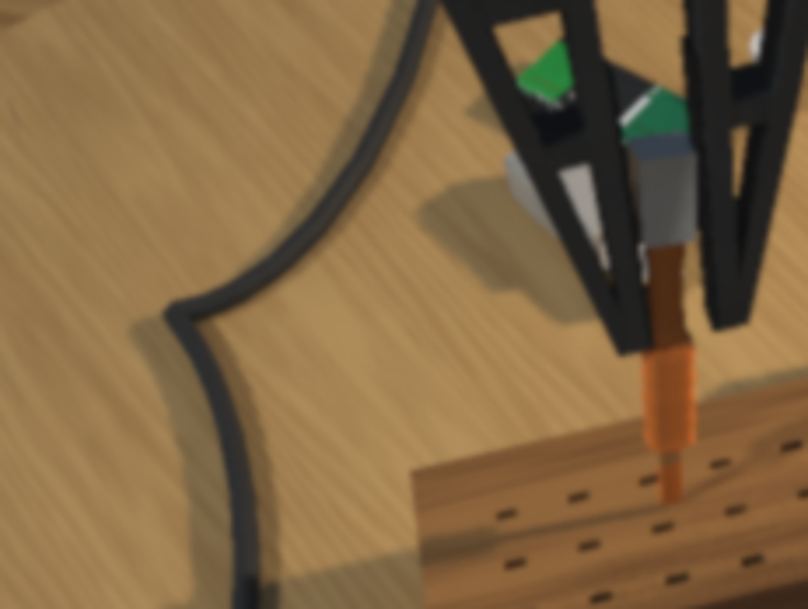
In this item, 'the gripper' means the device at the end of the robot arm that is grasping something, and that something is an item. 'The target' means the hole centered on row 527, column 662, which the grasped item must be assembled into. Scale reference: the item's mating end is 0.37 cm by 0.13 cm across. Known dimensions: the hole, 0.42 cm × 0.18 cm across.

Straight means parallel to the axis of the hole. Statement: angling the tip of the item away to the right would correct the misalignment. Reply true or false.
true
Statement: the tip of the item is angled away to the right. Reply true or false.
false
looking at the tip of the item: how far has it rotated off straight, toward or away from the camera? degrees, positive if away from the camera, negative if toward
-4°
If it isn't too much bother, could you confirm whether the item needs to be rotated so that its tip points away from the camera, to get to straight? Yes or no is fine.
Yes
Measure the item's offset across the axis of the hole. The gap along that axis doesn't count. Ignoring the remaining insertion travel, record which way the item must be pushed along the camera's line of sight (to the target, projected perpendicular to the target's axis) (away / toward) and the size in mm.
Toward, 4.2 mm
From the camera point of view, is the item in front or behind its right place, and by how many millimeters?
Behind, 4.2 mm
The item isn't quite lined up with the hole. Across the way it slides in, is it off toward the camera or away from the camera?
away
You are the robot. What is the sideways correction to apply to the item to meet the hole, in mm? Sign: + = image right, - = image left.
-2.3 mm
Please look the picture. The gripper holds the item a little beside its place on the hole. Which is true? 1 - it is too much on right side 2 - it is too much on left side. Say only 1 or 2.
1
